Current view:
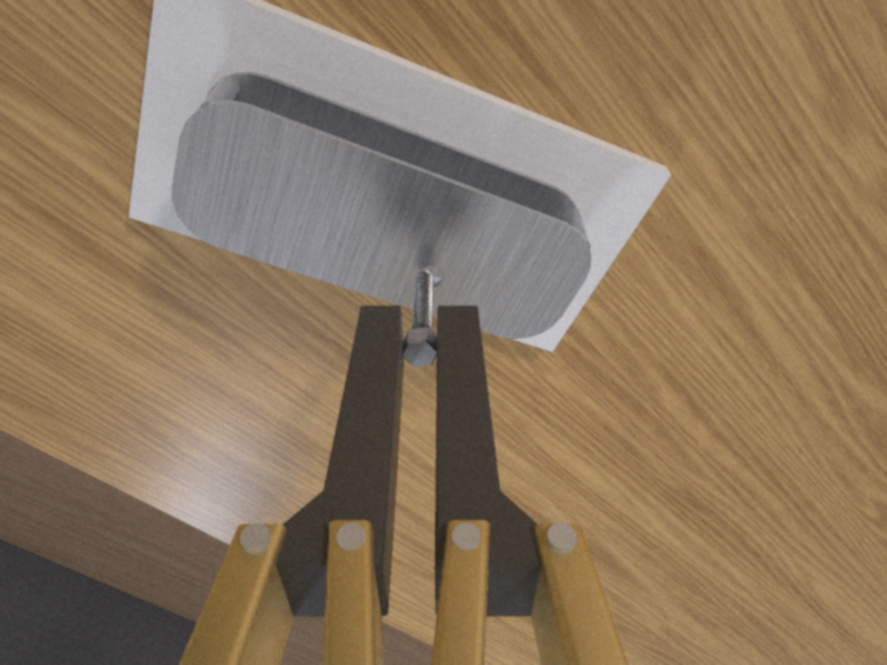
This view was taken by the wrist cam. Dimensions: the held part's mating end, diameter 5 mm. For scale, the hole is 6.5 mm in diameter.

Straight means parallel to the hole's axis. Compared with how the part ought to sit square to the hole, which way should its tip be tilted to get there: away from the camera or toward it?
Toward it

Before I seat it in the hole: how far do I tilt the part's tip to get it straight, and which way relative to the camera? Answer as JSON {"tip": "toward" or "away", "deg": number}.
{"tip": "toward", "deg": 3}

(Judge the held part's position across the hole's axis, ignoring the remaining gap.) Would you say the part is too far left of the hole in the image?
Yes

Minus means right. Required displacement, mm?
-1.8 mm

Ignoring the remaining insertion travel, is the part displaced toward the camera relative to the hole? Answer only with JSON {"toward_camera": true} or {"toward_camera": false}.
{"toward_camera": true}

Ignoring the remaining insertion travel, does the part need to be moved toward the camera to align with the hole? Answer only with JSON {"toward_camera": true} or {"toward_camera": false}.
{"toward_camera": false}

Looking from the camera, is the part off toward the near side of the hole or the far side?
Near side
